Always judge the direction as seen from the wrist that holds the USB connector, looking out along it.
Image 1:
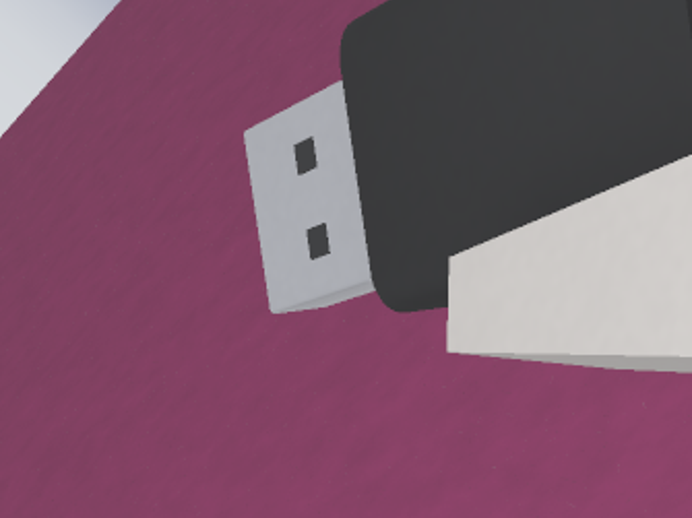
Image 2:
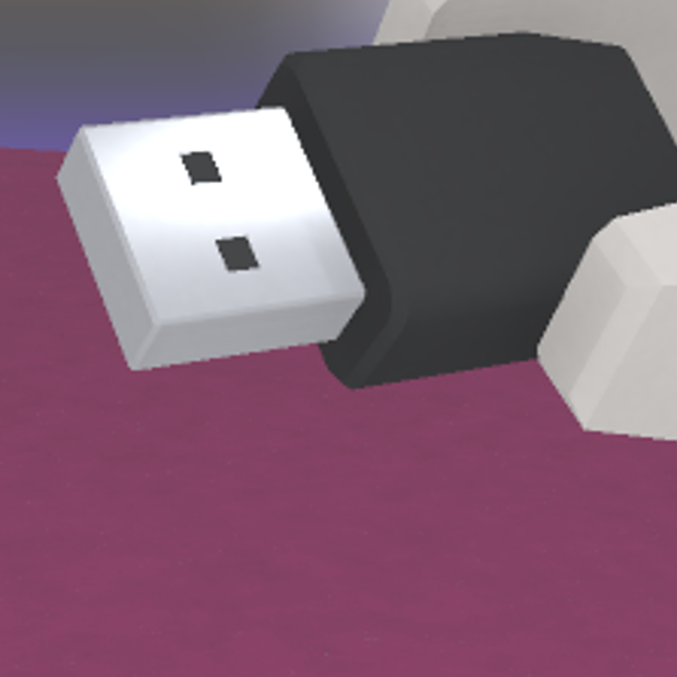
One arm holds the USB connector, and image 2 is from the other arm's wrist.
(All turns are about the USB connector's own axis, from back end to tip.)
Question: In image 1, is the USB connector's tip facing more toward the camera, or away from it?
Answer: Away
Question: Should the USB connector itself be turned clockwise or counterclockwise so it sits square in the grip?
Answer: Clockwise
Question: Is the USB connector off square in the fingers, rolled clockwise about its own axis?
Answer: No
